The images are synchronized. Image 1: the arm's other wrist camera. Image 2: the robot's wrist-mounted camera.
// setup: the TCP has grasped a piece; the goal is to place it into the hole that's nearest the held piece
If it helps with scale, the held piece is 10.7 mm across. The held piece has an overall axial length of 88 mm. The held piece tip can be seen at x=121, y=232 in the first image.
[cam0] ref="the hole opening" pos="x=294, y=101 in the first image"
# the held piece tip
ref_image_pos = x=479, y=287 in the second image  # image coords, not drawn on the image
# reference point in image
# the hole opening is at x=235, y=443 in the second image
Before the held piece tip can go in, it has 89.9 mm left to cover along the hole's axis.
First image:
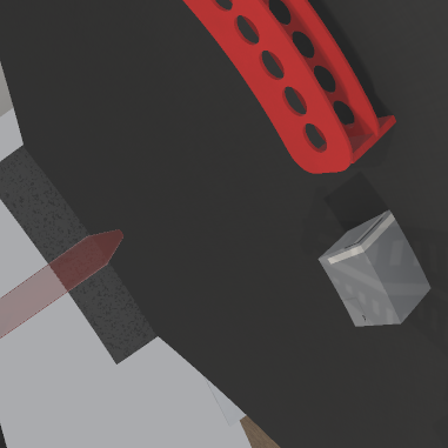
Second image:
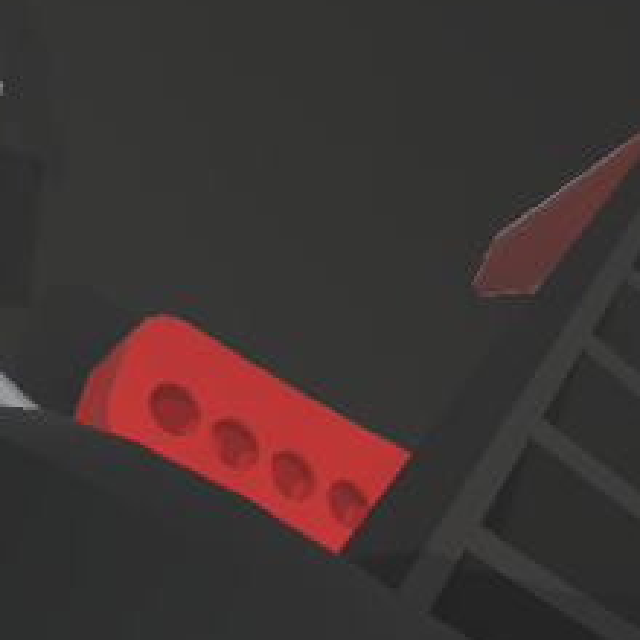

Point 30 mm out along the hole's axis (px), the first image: x=245, y=137
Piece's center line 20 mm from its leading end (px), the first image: x=70, y=269
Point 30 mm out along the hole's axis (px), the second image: x=301, y=399
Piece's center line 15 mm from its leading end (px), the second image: x=540, y=246
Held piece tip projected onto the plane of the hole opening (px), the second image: x=228, y=455
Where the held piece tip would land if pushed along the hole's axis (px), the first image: x=300, y=101
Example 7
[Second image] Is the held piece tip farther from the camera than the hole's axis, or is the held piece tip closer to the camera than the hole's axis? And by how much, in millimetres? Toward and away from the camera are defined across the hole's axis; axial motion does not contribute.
3.5 mm closer
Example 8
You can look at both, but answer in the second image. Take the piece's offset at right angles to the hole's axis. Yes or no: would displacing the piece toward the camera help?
No
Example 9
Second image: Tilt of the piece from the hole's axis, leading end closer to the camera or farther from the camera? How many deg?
0°
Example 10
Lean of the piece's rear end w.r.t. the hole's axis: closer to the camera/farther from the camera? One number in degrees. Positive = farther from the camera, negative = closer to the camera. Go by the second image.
0
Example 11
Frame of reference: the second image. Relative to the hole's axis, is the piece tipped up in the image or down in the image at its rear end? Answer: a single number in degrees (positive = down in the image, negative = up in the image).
0
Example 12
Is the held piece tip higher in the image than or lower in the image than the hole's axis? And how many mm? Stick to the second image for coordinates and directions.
1.4 mm lower
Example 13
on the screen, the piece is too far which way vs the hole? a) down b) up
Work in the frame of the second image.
a
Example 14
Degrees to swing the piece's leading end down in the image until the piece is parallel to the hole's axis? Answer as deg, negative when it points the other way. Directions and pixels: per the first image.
0
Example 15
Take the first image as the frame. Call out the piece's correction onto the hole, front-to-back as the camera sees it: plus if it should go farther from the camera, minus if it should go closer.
+3.5 mm
